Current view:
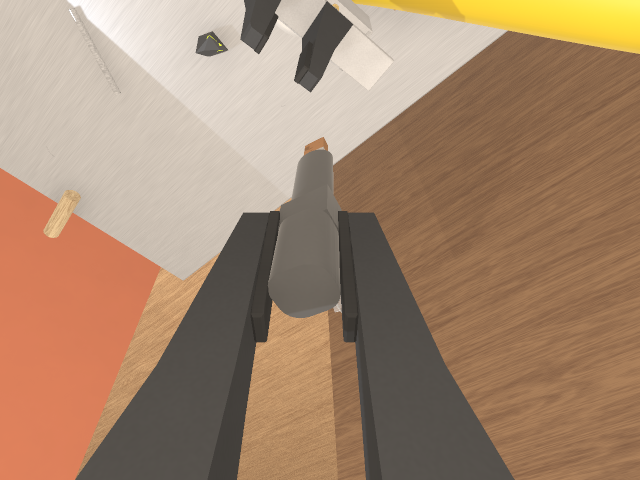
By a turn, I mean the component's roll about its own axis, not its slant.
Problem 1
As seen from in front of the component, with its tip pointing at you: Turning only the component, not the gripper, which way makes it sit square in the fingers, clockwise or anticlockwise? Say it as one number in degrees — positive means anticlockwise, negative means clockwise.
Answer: 27
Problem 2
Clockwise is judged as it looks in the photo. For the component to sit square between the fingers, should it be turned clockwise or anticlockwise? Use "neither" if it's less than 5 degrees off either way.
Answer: Clockwise
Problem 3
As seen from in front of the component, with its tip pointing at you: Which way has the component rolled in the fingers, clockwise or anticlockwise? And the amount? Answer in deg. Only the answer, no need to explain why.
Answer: Clockwise, 27 degrees
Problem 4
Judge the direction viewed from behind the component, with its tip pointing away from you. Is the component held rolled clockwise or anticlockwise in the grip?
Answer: Anticlockwise
